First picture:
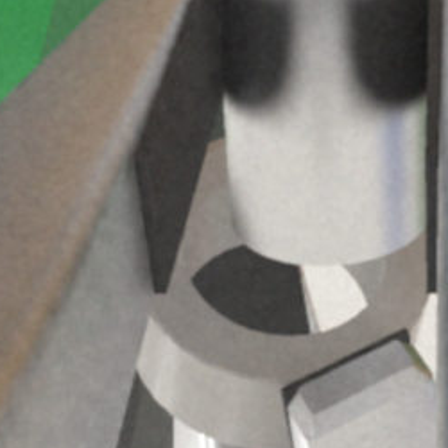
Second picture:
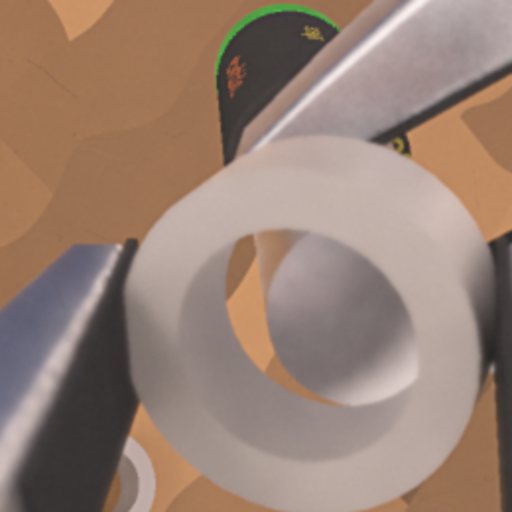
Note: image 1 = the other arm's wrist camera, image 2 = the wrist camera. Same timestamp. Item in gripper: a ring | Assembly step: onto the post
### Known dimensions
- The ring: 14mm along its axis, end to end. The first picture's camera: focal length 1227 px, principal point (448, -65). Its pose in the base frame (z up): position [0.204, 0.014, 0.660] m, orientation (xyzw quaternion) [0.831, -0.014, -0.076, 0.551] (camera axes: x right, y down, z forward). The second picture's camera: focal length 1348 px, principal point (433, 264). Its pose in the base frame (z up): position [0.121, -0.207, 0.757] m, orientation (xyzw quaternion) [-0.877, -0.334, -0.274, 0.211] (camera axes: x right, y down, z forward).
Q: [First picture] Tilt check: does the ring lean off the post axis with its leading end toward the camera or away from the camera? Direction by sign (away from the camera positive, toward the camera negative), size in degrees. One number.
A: -20
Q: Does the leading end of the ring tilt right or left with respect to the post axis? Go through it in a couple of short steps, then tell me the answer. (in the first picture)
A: Leading end at (286, 248)
10 mm back along its center line: (277, 299)
If it were straight, that would be at (289, 319)
The difference has a component of 11.6 px left
At about 8.12 px/mm, that's 11.6 / 8.12 = 1.4 mm
Its rear end leans asin(1.4 / 10) = 8° that way, so its leading end points right
Final answer: right
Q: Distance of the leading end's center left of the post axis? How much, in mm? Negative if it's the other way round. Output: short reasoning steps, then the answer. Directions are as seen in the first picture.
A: Leading end at (286, 248), post at (331, 209)
Gap along the axis ≈ 6.6 mm
Pushed straight on, it lands at (284, 200)
Its miss has a component of 46.4 px left
Scale that way ≈ 8.51 px/mm
Offset = 46.4 / 8.51 = 5.5 mm
Final answer: 5.5
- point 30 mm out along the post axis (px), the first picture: (337, 421)
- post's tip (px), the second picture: (370, 311)
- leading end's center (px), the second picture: (333, 301)
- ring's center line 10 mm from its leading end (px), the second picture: (307, 334)
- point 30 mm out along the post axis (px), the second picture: (411, 424)
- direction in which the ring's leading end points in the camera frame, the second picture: [0.20, -0.31, 0.93]
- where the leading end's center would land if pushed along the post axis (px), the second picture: (328, 280)
